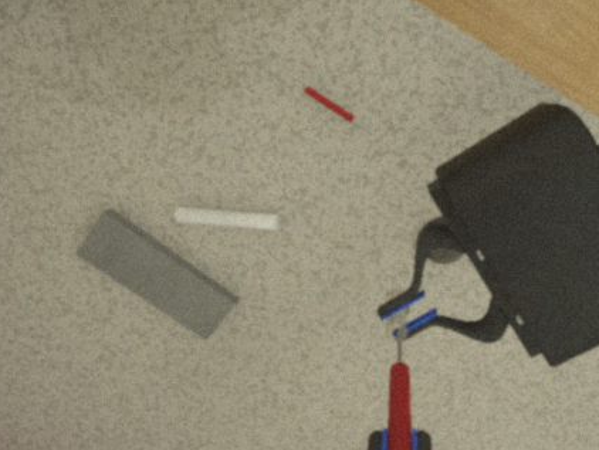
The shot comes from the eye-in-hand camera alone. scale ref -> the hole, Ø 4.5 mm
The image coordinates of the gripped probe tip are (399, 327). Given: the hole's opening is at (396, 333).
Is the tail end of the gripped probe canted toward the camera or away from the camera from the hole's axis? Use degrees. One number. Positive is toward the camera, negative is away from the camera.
0

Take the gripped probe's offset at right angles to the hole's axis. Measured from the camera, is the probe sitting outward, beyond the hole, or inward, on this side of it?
Inward

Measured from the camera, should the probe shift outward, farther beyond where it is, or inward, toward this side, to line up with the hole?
Outward

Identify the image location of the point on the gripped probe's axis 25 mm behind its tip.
(399, 361)

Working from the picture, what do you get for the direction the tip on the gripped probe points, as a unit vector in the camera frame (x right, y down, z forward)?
[0.01, -0.34, 0.94]

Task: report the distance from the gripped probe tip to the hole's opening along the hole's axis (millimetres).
1.5 mm

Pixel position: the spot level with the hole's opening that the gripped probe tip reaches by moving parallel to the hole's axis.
(399, 326)

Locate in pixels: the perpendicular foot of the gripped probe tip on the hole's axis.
(396, 334)

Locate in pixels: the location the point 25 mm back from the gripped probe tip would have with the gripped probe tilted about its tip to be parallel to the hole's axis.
(399, 361)
